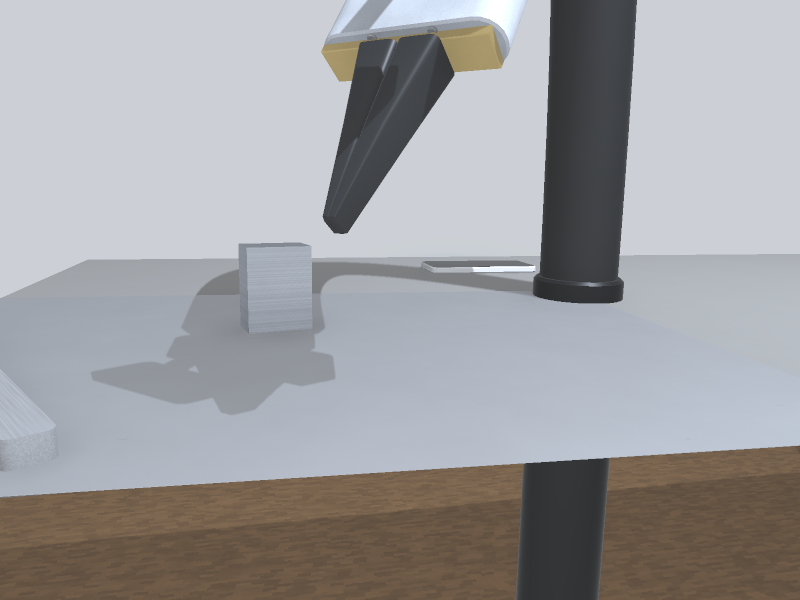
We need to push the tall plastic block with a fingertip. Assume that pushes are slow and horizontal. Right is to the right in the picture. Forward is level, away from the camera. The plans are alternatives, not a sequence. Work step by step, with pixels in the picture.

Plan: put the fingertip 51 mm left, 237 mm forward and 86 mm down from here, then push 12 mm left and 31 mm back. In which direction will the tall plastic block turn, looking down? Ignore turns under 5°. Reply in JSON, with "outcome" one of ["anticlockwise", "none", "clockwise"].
Center of mass: (275, 286)
Path: (302, 311) to (281, 318)
Looking along the push, its line passes 1 mm right of the center of mass.
The fingertip meets that side 46° from head-on, so it slides along it, and the force ends up left of the center of mass.
That turns it clockwise.
Answer: {"outcome": "clockwise"}

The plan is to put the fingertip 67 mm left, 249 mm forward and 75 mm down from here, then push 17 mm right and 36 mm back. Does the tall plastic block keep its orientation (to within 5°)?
Center of mass: (275, 286)
Path: (285, 296) to (298, 304)
Looking along the push, its line passes 20 mm left of the center of mass.
Pushing on the left turns it clockwise.
Answer: No.

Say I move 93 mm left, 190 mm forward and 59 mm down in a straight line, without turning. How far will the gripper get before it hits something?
Path of the gripper's tip: (334, 227) to (235, 287)
Height above the table: 90 mm to 31 mm
After 176 mm, a finger hits the tall plastic block at (264, 247).
Answer: About 176 mm
